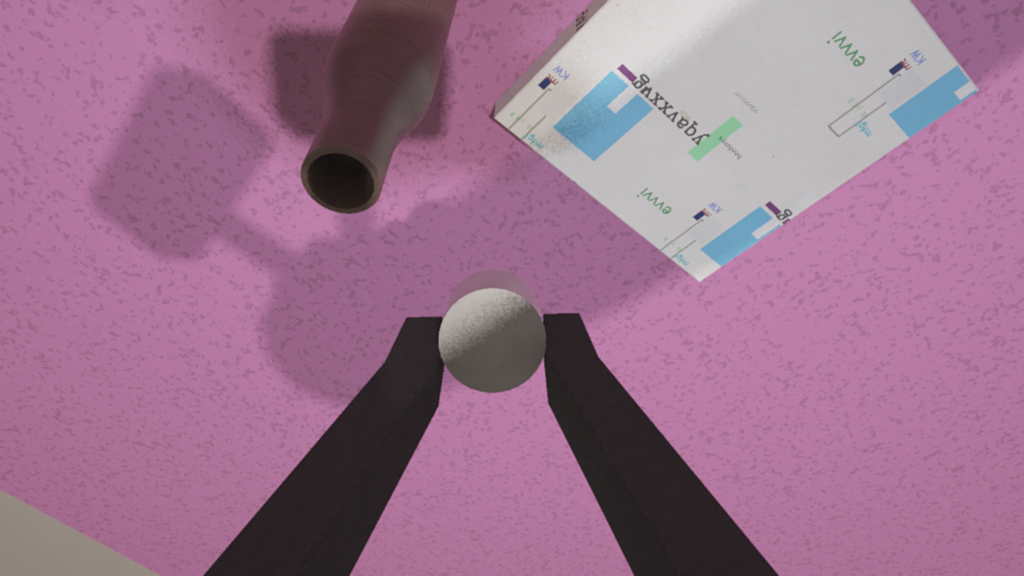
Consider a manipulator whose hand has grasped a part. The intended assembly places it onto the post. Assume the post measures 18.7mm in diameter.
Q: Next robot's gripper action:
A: Tilt the part's back end 4° right and 32° away from the camera, pivoting on its leading end. Shift the part 4.19 cm left and 2.46 cm towards the camera. Then guide it straight on.

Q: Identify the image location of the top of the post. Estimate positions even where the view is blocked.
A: (340, 181)

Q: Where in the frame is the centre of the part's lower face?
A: (492, 314)

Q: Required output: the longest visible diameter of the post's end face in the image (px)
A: 84 px

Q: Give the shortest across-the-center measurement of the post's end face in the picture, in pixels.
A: 65 px

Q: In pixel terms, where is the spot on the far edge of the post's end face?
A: (337, 213)

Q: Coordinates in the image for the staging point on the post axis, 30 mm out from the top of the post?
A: (308, 266)

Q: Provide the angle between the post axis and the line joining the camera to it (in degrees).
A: 37°

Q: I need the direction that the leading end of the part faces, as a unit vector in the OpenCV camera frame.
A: [-0.03, -0.17, 0.98]

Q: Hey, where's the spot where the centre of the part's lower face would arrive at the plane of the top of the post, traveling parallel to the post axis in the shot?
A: (494, 295)

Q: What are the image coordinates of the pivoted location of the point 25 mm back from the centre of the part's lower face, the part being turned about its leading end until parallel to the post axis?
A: (486, 391)
